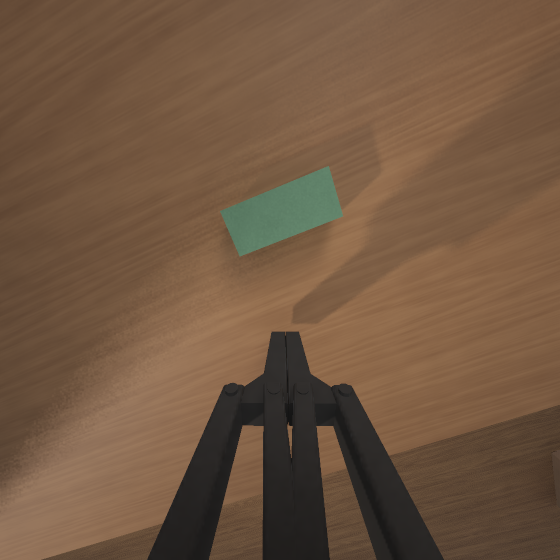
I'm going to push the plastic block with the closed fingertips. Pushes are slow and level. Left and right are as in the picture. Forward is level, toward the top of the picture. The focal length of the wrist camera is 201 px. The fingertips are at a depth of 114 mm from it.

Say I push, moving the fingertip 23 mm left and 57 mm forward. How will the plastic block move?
It slides, and turns clockwise by about 20° (seen from above).

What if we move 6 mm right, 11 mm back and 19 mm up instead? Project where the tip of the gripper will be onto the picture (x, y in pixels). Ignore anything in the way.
(298, 380)

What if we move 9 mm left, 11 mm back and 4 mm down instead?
(269, 353)

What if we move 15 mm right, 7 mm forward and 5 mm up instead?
(314, 334)

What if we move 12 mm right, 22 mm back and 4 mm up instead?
(305, 377)
